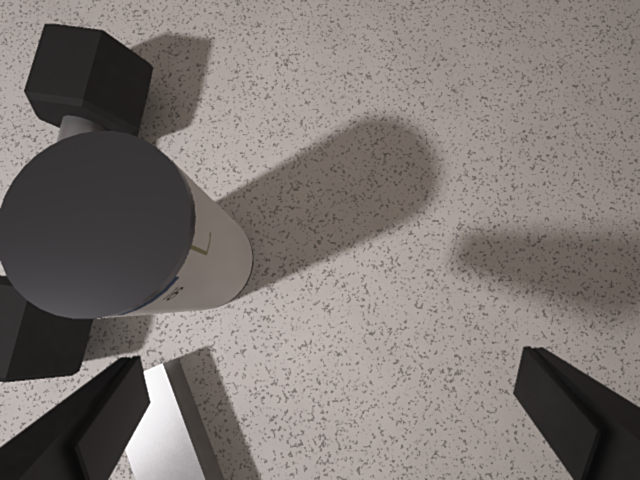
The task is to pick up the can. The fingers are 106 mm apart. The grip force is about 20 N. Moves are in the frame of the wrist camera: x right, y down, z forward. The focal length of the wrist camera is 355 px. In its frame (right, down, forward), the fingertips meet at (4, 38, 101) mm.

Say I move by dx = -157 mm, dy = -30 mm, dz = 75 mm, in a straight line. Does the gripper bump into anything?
Yes.

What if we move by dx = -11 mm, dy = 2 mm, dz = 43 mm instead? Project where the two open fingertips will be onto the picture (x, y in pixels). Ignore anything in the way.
(172, 343) and (432, 337)

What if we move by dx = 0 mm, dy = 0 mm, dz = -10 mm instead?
(128, 393) and (538, 383)

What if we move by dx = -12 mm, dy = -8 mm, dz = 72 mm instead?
(193, 305) and (411, 300)

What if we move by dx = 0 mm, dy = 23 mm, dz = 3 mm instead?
(152, 452) and (510, 442)

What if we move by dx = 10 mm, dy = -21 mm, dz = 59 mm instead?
(232, 280) and (465, 275)

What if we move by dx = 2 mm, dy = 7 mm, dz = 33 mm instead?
(193, 362) and (473, 356)

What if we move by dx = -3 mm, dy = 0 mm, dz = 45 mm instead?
(193, 336) and (449, 330)
